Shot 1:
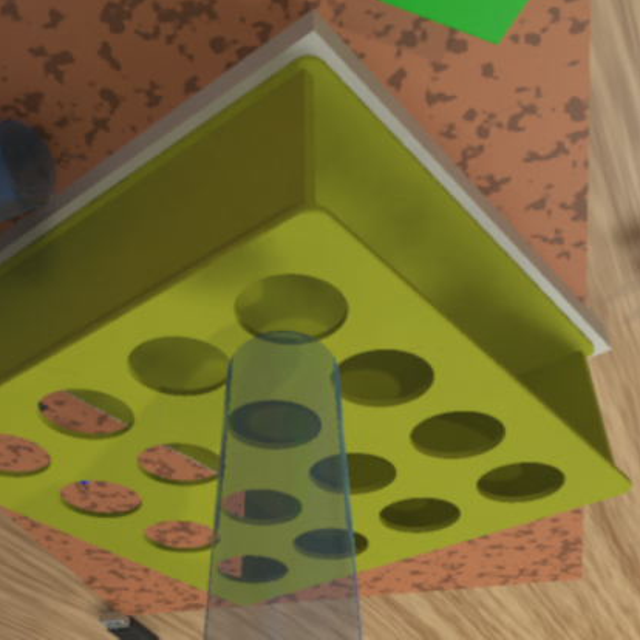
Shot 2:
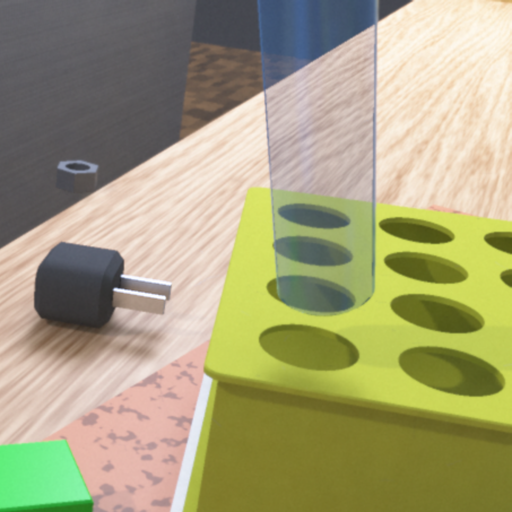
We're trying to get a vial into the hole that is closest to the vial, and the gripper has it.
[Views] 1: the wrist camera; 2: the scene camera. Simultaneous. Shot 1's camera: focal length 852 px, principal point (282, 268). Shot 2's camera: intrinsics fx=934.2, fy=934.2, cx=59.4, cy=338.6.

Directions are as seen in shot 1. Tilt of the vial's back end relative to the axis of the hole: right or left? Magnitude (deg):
Right, 1°
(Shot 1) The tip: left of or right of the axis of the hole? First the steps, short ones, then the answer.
Tip at (282, 372), hole at (290, 311)
Gap along the axis ≈ 14.6 mm
Pushed straight in, it lands at (283, 310)
Its miss has a component of 7.1 px left
Scale that way ≈ 5.1 px/mm
Offset = 7.1 / 5.1 = 1.4 mm
Answer: Left
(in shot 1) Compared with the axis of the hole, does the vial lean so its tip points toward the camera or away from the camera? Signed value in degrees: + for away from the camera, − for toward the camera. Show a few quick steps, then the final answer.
If it were straight, the vial would be seen about 56° from end-on
It's seen about 38° from end-on
Its back end leans 56 - 38 = 18° toward the camera, so its tip points away from the camera
Answer: 18
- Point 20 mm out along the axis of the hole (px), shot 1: (290, 398)
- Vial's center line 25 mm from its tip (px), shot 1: (282, 471)
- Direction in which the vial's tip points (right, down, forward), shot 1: [0.00, -0.52, 0.85]
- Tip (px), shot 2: (325, 290)
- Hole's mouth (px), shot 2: (308, 346)
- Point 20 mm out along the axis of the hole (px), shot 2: (325, 265)
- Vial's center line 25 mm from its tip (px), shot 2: (322, 190)
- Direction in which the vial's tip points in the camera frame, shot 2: [0.19, 0.78, 0.59]
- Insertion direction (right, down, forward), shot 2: [-0.06, 0.88, 0.46]
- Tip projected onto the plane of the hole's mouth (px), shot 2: (313, 349)
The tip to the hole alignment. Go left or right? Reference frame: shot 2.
Left
